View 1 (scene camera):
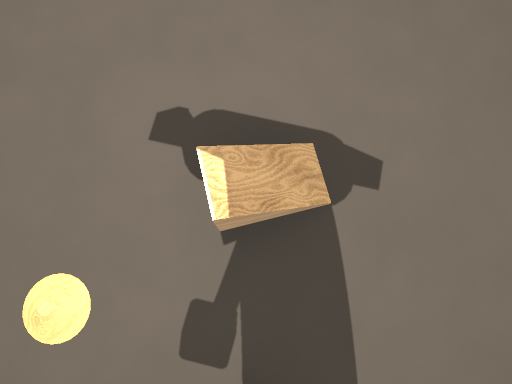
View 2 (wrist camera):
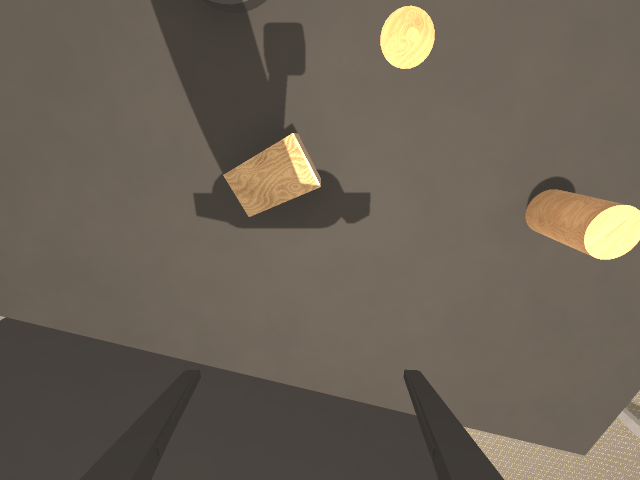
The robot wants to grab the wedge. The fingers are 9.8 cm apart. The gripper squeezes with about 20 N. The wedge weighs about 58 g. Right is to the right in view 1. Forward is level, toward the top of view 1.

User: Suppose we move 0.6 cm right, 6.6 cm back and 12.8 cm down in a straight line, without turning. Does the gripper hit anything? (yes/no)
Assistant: no
